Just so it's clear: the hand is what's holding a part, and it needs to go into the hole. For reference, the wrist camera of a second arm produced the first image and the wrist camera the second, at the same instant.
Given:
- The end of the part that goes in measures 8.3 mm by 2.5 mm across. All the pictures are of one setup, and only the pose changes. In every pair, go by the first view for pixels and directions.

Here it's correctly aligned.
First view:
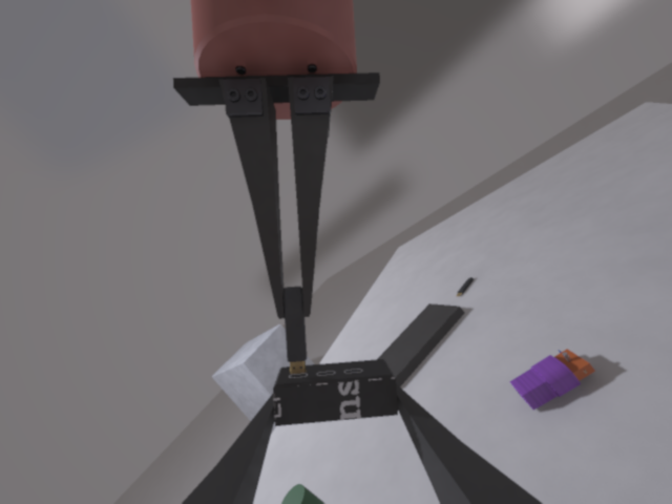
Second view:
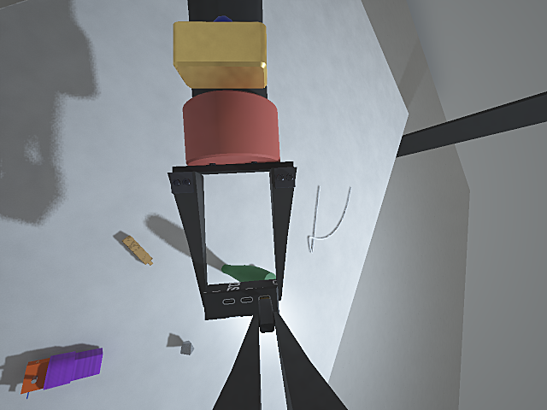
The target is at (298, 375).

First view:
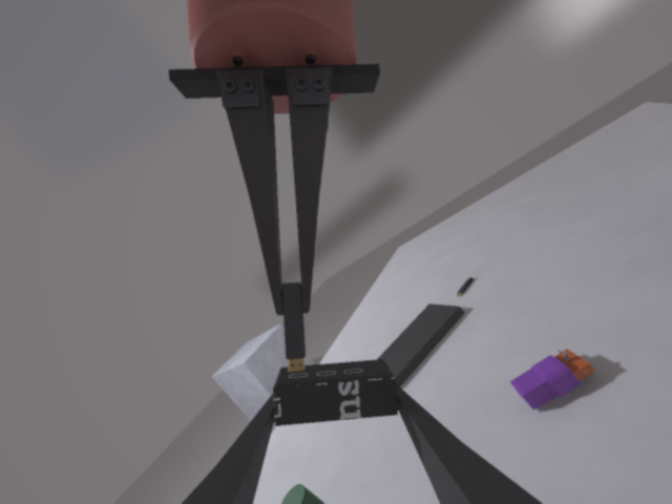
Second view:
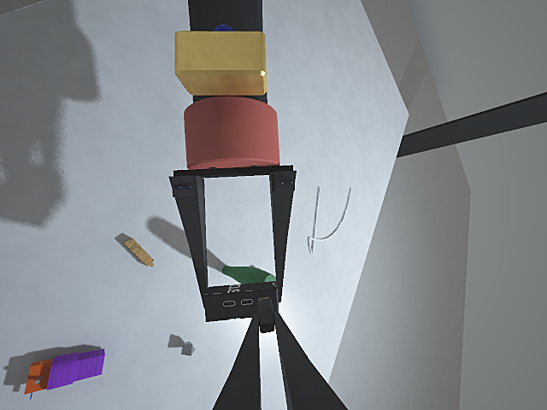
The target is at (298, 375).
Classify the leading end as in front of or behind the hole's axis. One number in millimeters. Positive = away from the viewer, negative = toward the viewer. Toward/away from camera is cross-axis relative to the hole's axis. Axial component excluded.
-2.7

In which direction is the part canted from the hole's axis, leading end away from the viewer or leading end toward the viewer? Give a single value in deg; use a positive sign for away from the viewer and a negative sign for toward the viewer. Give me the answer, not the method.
0

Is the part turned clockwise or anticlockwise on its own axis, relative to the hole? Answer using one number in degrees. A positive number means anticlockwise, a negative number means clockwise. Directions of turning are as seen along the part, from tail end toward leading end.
5
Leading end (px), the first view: (296, 370)

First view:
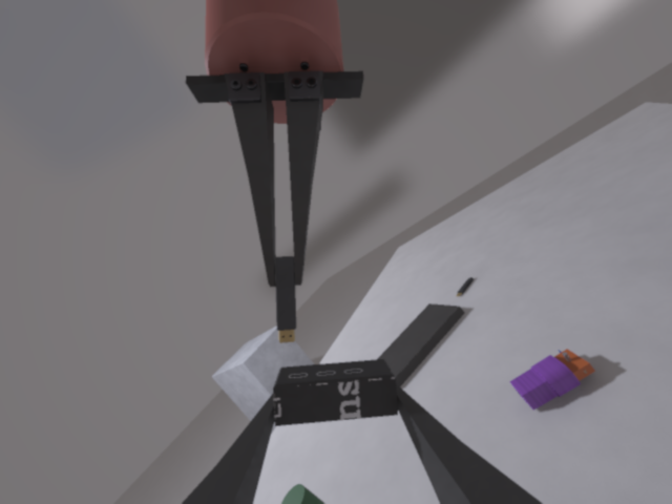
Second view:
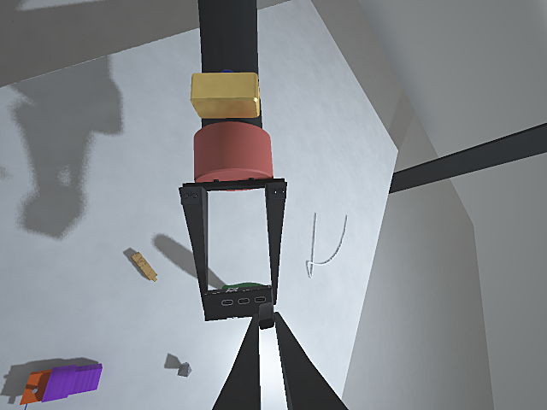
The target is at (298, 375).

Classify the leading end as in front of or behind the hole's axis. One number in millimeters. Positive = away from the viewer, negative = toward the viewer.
1.4

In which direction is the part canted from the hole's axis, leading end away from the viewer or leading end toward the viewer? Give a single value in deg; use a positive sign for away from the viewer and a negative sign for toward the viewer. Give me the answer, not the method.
-1

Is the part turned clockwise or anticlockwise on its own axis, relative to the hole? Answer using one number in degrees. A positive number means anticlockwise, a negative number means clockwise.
7
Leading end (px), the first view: (287, 342)

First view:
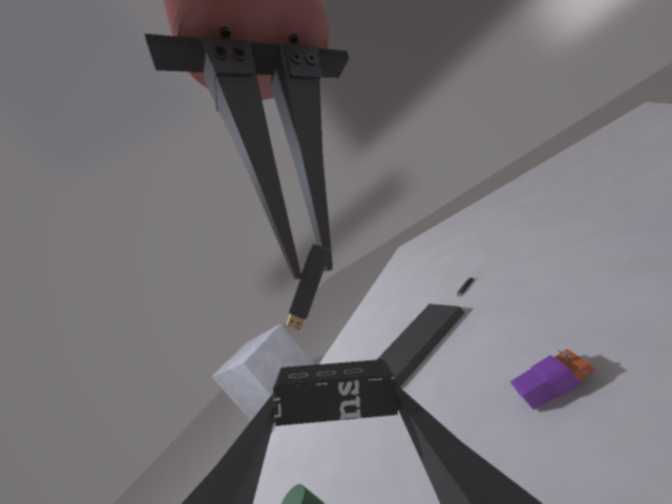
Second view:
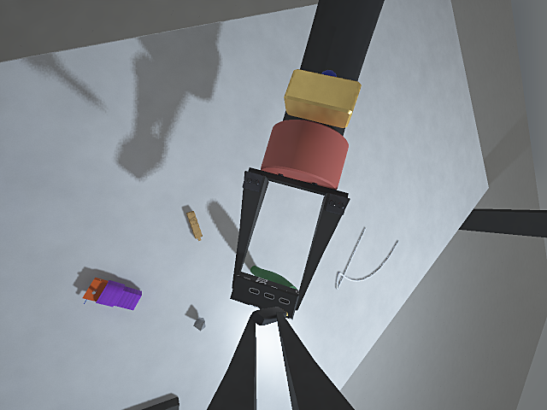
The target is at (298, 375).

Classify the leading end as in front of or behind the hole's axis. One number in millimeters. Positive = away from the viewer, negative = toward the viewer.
1.1

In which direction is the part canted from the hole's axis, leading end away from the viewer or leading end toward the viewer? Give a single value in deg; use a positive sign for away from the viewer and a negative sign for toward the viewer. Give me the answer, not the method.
9

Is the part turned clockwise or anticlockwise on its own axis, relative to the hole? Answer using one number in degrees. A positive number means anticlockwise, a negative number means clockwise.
-9
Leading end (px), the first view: (293, 327)

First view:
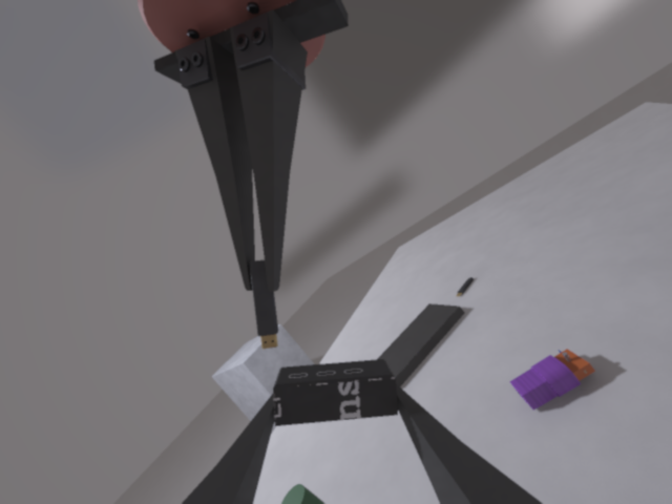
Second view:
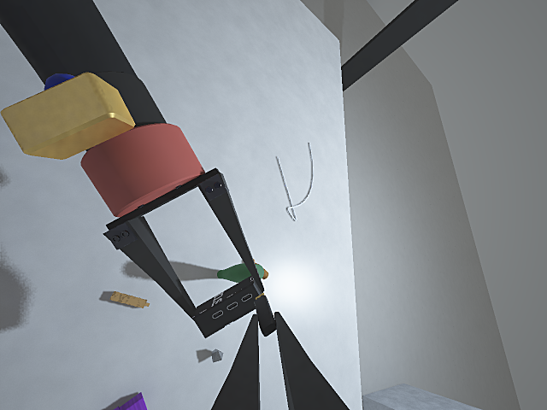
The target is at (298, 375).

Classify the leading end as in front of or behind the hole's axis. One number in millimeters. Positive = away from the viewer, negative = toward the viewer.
-0.3

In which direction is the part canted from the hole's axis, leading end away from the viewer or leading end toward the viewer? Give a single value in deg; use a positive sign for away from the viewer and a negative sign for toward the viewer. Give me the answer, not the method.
-2

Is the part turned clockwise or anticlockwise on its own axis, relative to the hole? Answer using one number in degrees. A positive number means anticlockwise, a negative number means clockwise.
2
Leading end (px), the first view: (270, 347)

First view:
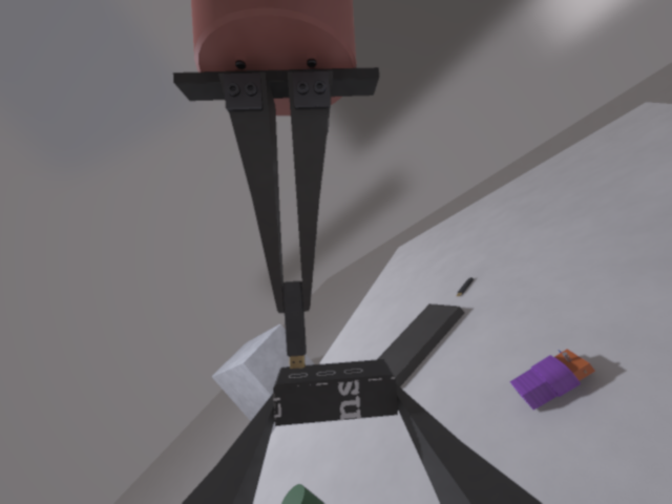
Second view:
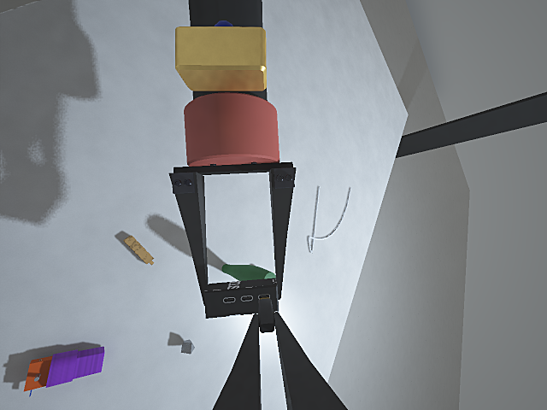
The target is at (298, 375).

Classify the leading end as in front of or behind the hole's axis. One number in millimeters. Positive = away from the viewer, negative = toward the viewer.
0.2

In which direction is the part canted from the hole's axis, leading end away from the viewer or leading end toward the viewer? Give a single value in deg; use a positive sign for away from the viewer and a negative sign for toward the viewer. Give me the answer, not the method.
0

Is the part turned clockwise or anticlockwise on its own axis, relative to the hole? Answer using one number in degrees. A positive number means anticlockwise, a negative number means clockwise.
0
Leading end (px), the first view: (297, 367)
